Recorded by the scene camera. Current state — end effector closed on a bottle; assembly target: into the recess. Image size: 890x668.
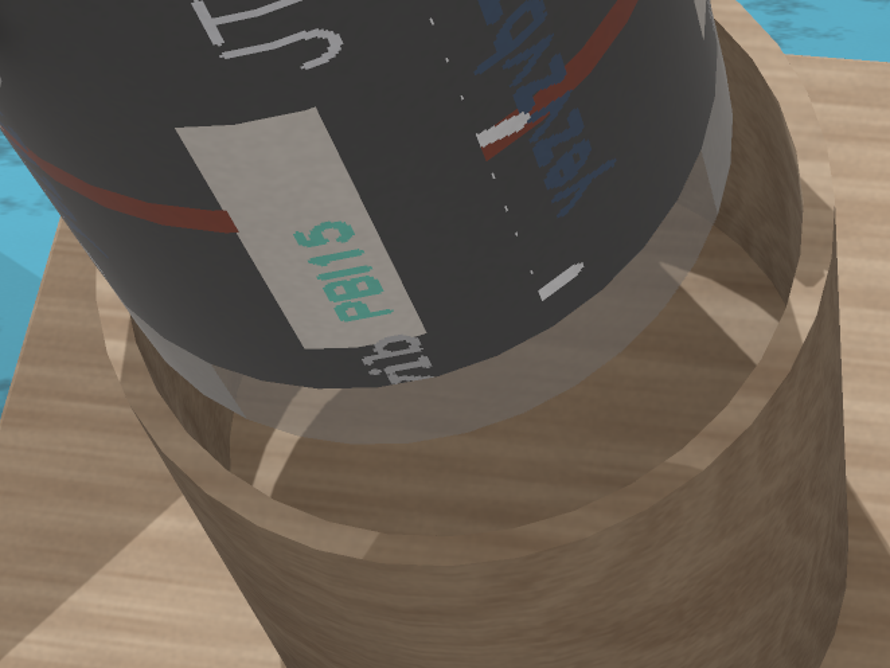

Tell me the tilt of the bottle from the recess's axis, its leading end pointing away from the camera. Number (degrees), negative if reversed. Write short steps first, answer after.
If it were straight, the bottle would be seen about 33° from end-on
It's seen about 35° from end-on
Its tail end leans 35 - 33 = 2° further from the camera, so its leading end points nearer to the camera
=> -2
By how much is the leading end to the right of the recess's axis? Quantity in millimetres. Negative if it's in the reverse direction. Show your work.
Leading end at (418, 168), recess at (457, 222)
Gap along the axis ≈ 8.0 mm
Pushed straight in, it lands at (434, 221)
Its miss has a component of 21.8 px to the left
Scale that way ≈ 12.56 px/mm
Offset = 21.8 / 12.56 = 1.7 mm
=> -1.7
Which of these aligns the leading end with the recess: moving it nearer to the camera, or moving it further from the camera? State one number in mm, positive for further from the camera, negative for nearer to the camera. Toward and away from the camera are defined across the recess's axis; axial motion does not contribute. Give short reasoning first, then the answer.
Leading end at (418, 168), recess at (457, 222)
Gap along the axis ≈ 8.0 mm
Pushed straight in, it lands at (434, 221)
Its miss has a component of 7.4 px further from the camera
Scale that way ≈ 10.69 px/mm
Offset = 7.4 / 10.69 = 0.7 mm
=> -0.7
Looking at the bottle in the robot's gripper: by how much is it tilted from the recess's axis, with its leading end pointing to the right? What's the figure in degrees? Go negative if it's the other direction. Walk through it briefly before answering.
Leading end at (418, 168)
20 mm back along its center line: (351, 17)
If it were straight, that would be at (370, 16)
The difference has a component of 18.9 px to the left
At about 14.29 px/mm, that's 18.9 / 14.29 = 1.3 mm
Its tail end leans asin(1.3 / 20) = 4° that way, so its leading end points to the right
=> +4
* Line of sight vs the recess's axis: 32°
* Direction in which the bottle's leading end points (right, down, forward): [0.21, 0.42, 0.88]
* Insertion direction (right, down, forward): [0.15, 0.42, 0.90]
